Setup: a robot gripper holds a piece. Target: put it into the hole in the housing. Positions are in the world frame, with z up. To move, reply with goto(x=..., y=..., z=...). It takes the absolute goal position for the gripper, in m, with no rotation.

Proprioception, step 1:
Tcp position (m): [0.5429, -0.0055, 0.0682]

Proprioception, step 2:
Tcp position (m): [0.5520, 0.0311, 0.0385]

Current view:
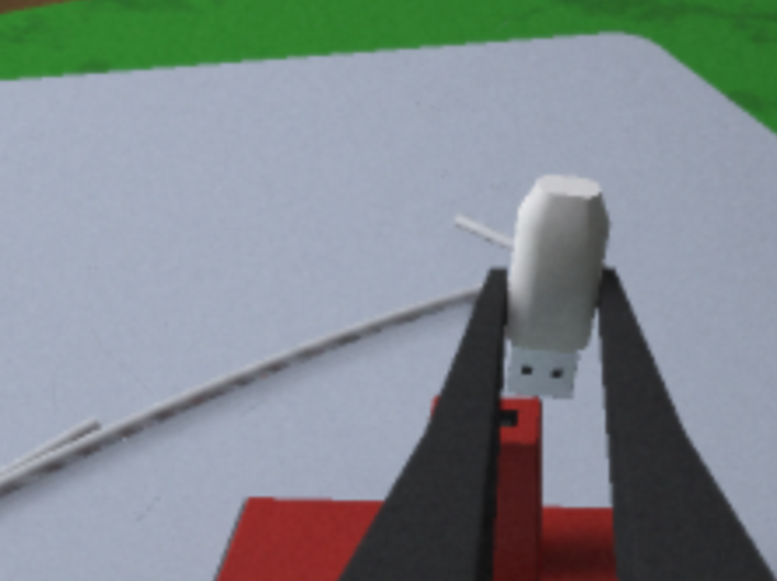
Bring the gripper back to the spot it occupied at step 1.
goto(x=0.5429, y=-0.0055, z=0.0682)
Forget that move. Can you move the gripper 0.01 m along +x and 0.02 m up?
goto(x=0.5620, y=0.0311, z=0.0585)
